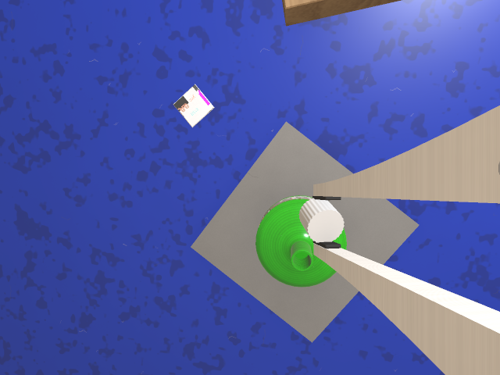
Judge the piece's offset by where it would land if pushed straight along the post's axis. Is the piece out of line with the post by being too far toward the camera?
Yes
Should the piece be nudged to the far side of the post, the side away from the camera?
Yes
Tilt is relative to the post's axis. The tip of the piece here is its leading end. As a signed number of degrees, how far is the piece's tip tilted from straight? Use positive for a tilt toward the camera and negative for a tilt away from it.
+17°
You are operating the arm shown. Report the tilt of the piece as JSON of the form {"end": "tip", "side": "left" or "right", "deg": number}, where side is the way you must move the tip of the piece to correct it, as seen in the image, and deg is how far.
{"end": "tip", "side": "right", "deg": 11}
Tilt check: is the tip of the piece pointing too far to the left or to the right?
left
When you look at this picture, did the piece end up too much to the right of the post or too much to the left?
right
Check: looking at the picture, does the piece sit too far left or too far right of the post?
Too far right
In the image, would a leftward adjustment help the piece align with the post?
Yes
